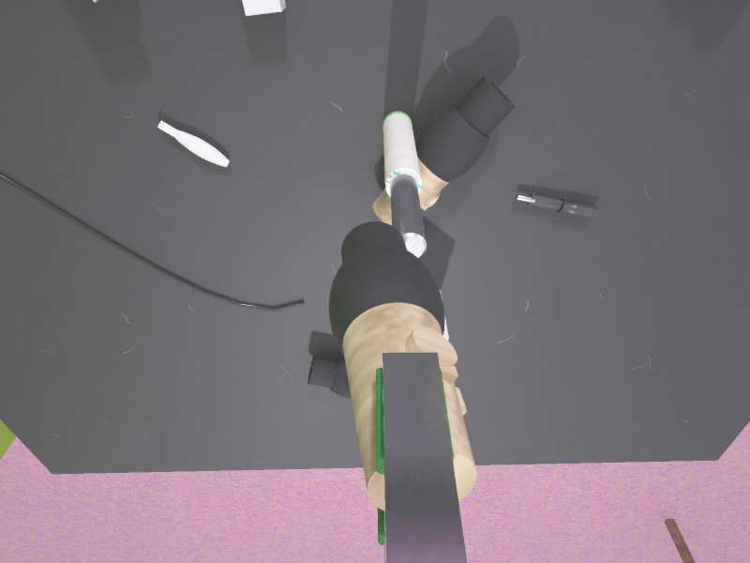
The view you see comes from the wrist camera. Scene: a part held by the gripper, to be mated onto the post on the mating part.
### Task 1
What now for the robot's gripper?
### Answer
Swing the part's rear end 6° left and 4° away from the camera, pivoting on its leading end. Shift the part 14.5 mm right and 1.8 mm away from the camera. Then guide it straight on.
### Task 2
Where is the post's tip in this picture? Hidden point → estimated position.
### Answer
(410, 248)
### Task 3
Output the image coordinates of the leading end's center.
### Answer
(373, 250)
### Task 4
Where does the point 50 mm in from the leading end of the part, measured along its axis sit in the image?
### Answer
(390, 332)
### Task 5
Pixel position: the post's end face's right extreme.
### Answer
(424, 247)
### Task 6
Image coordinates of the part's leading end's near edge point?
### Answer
(370, 221)
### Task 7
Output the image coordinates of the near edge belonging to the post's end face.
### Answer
(409, 236)
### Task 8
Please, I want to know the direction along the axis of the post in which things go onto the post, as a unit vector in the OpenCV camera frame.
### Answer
[0.00, -0.64, 0.77]
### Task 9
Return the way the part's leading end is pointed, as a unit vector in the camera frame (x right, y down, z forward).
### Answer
[-0.11, -0.57, 0.82]
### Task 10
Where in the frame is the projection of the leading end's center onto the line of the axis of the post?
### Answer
(410, 251)
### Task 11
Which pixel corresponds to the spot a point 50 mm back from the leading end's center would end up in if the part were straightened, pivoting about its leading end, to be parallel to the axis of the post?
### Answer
(372, 342)
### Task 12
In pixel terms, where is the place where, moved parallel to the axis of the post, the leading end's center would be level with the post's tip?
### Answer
(373, 246)
